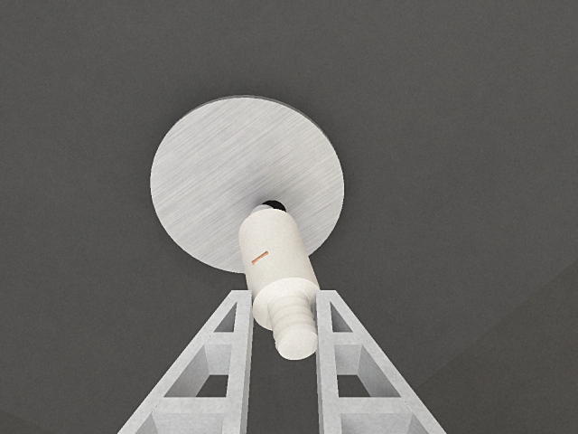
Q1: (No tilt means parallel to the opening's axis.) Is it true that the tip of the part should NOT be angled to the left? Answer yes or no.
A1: yes
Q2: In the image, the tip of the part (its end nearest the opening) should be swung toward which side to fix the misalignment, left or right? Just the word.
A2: right
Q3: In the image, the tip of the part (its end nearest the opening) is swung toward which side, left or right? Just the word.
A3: left
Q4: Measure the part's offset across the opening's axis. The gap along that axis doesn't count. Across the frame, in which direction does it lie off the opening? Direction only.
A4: left
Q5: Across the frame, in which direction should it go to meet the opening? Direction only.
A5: right
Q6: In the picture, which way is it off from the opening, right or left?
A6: left
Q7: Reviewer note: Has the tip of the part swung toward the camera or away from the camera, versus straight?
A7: The tip has swung 4° toward the camera.
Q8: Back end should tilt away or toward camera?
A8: toward
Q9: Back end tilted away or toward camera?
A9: away
